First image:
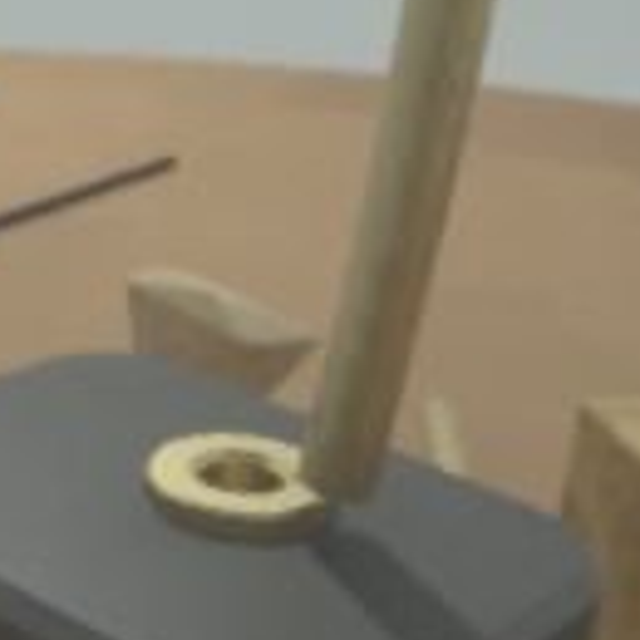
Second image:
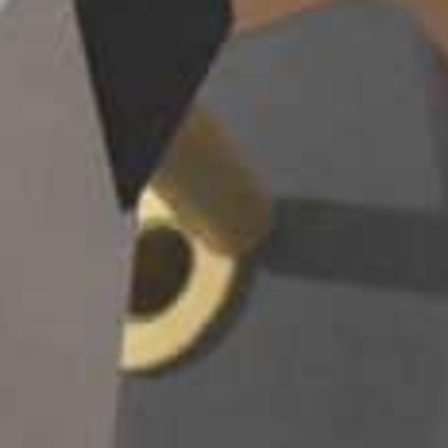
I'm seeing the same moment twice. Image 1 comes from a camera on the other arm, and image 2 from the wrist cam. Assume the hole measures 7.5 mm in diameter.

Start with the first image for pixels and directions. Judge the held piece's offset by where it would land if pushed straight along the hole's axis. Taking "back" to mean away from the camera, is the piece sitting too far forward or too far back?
too far forward

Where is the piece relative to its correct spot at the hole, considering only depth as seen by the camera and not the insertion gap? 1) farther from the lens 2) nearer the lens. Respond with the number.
2

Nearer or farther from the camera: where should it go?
farther

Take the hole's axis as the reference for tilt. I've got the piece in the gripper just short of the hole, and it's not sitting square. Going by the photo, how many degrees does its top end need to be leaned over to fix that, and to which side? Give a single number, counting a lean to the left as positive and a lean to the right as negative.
7°

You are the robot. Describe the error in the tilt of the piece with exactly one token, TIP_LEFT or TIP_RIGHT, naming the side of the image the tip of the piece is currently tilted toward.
TIP_LEFT

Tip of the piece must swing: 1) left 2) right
2

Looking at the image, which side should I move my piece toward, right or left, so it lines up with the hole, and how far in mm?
Left, 8 mm

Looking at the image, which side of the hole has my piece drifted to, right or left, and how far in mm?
Right, 8 mm
